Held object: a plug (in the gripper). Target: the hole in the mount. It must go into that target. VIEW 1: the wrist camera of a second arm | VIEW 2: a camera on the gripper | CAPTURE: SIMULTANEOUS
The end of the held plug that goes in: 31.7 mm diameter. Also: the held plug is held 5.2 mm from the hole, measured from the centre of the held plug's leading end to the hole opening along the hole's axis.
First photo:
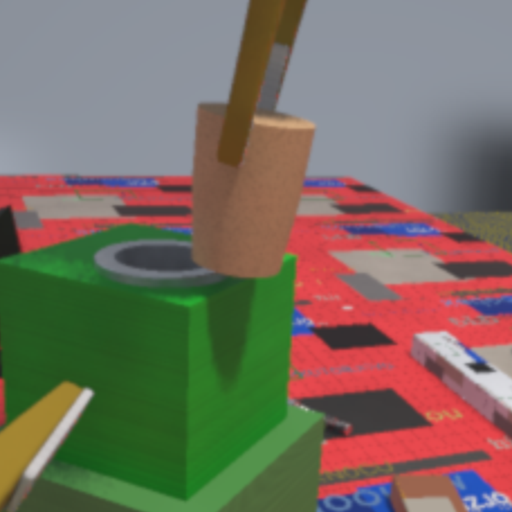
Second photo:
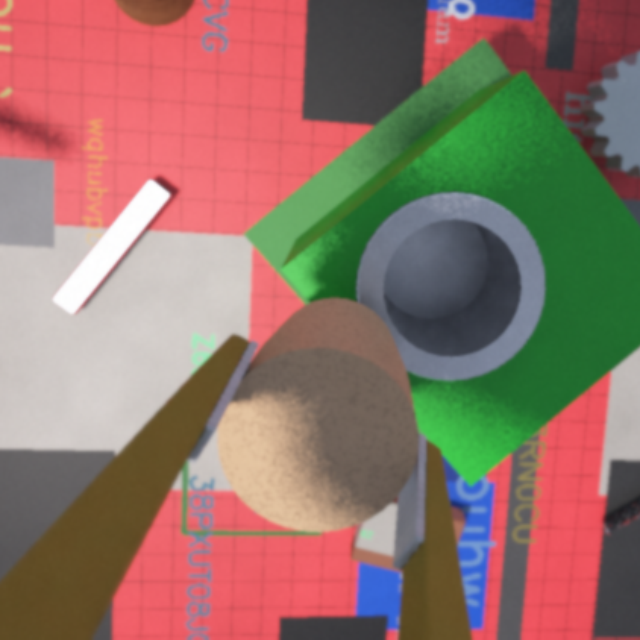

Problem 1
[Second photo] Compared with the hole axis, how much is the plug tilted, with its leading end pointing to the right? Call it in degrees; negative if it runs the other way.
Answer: 3

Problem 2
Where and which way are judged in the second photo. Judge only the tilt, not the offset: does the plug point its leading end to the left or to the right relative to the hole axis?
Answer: Right

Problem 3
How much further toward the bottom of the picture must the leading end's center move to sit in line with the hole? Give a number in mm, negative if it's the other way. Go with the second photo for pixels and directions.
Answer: -13.6

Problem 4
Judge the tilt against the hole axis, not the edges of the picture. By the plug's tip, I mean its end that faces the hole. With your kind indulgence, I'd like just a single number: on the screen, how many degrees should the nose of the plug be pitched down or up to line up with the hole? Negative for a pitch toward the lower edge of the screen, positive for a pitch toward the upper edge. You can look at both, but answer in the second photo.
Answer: -5°

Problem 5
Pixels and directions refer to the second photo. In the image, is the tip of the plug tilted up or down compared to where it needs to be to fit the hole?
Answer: up
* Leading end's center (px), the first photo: (236, 262)
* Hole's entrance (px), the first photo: (165, 257)
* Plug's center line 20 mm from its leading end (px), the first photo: (245, 197)
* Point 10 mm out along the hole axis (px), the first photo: (165, 226)
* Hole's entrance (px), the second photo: (453, 288)
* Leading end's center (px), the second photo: (335, 356)
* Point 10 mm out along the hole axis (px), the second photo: (459, 296)
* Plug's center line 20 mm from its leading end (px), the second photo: (328, 390)
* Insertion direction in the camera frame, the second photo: [-0.14, -0.15, 0.98]
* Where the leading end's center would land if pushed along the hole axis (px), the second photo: (335, 350)
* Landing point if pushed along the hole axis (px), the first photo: (235, 279)
